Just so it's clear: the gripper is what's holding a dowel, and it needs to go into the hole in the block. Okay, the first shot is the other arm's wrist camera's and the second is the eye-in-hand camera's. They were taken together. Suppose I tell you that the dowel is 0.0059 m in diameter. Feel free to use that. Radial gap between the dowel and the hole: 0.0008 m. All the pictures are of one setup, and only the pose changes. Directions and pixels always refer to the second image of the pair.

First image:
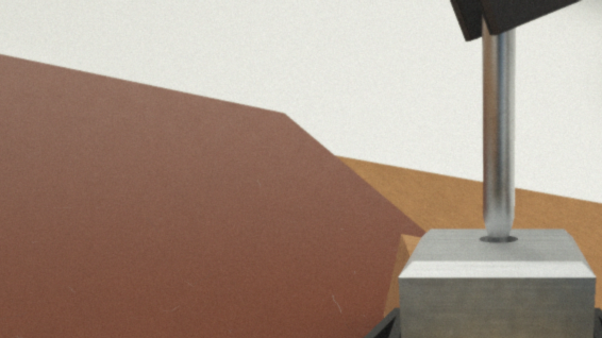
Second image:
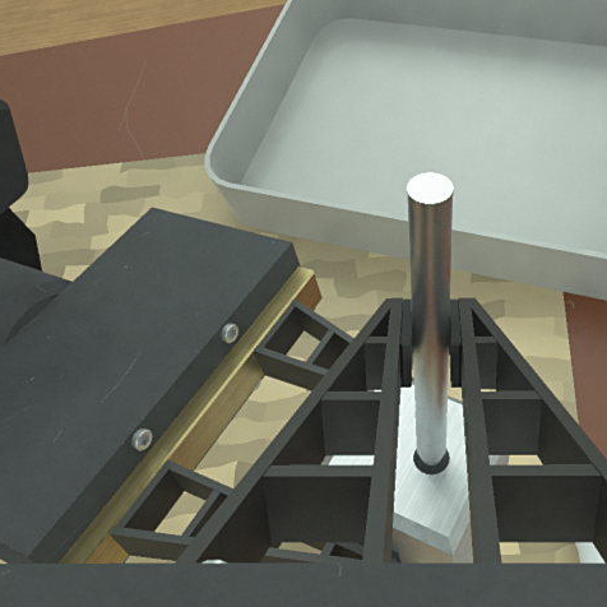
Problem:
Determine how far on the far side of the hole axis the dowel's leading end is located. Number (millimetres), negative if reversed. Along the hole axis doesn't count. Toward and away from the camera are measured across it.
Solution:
0.0
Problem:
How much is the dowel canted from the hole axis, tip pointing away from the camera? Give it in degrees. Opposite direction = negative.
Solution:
0
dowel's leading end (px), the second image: (431, 456)
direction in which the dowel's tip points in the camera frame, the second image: [0.01, 0.66, 0.75]

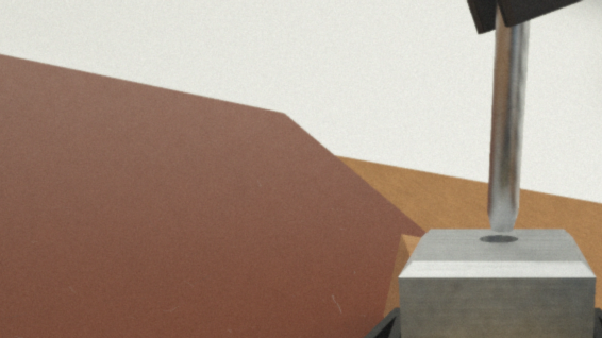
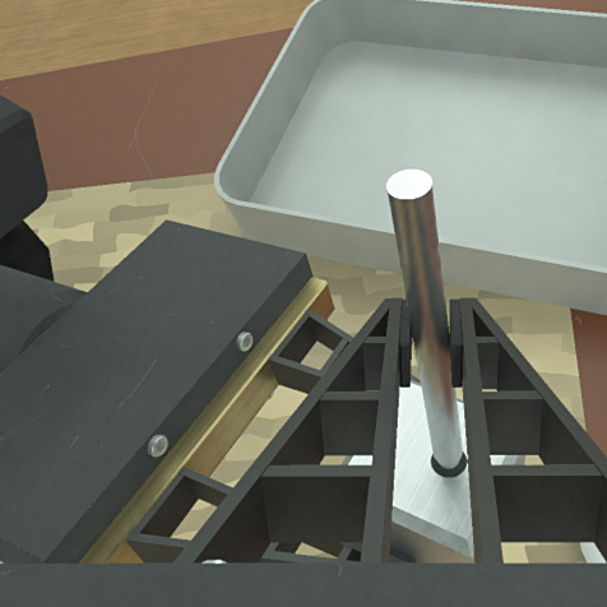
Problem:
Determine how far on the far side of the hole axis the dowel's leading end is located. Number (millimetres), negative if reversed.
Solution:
-0.7
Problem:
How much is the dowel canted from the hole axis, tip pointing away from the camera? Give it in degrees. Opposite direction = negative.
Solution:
+1
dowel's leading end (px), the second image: (448, 459)
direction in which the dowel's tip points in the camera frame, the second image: [0.10, 0.67, 0.73]

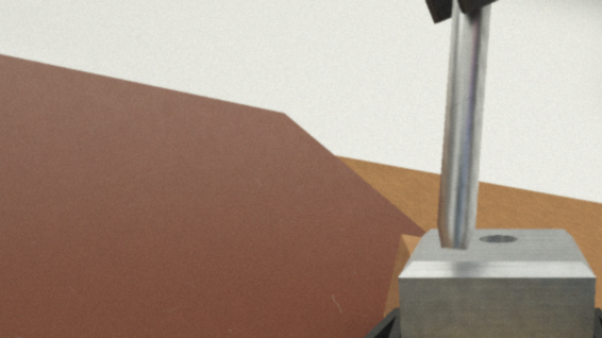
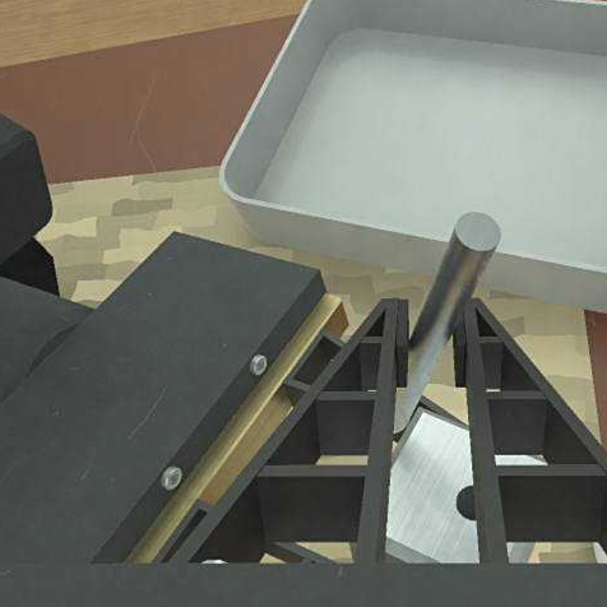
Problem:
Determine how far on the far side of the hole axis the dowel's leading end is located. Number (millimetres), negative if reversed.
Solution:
+15.6
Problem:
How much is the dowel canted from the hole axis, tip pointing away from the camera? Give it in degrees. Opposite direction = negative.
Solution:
+11
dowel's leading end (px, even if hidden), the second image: (390, 424)
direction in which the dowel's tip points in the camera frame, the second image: [-0.19, 0.50, 0.85]

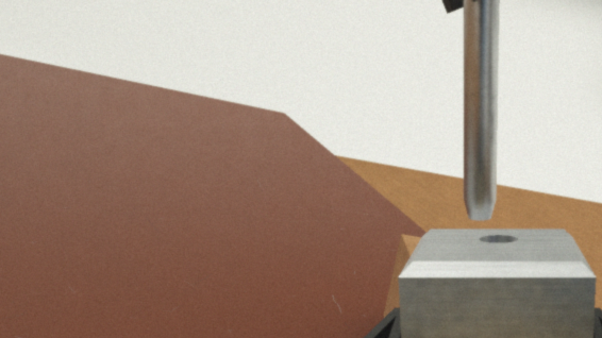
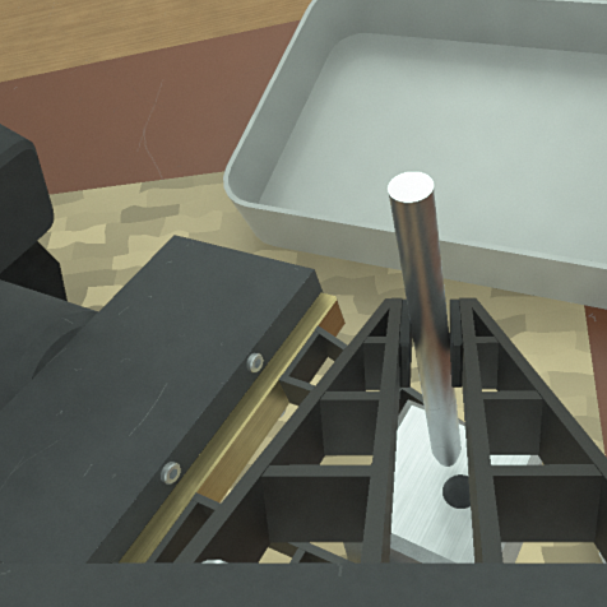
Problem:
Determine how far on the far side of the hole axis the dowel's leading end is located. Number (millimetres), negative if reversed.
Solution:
+5.0
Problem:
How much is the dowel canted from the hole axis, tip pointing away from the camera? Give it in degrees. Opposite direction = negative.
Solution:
0
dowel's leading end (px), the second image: (447, 457)
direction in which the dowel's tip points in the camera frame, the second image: [0.09, 0.66, 0.74]

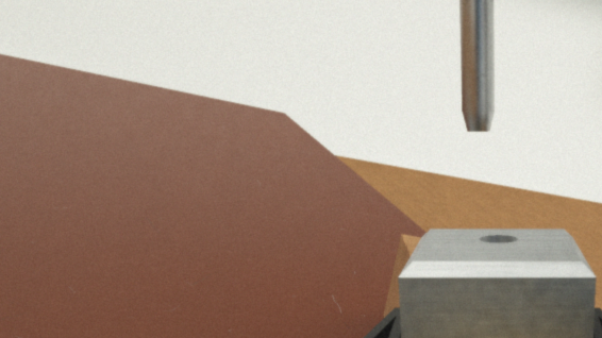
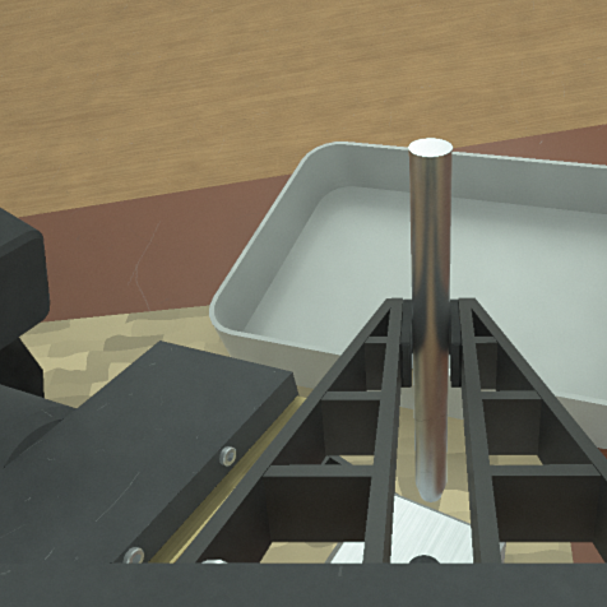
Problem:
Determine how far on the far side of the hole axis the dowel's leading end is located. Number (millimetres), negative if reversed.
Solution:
+3.4
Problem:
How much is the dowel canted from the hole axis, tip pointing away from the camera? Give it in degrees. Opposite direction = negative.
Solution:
-1
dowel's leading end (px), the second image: (431, 493)
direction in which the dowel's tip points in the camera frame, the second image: [0.01, 0.82, 0.57]

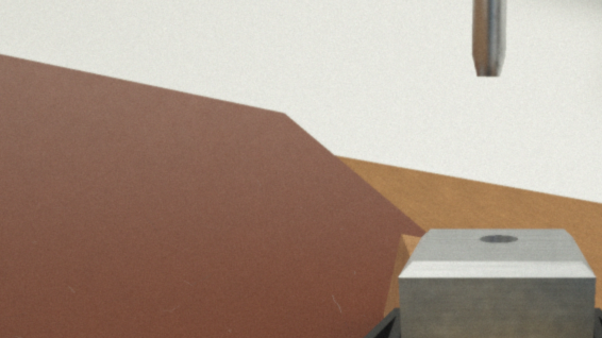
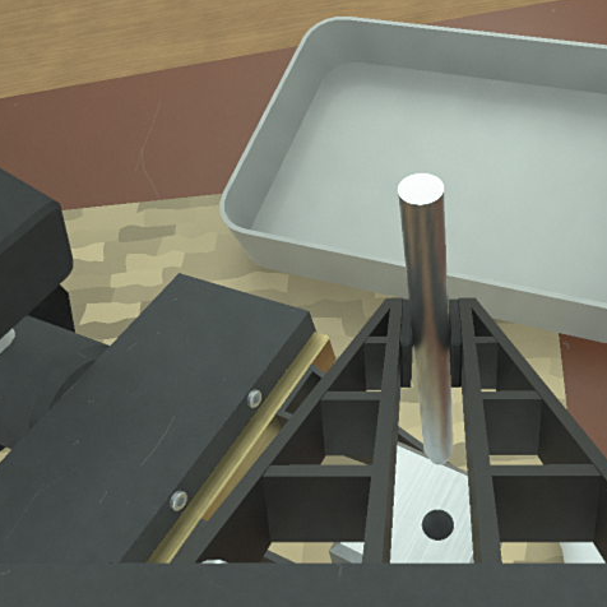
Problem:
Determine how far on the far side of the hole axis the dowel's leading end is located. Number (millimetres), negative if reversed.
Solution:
+1.9
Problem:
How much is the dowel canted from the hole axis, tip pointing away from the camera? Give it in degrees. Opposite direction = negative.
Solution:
0
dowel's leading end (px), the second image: (439, 455)
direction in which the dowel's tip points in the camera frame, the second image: [0.05, 0.65, 0.76]
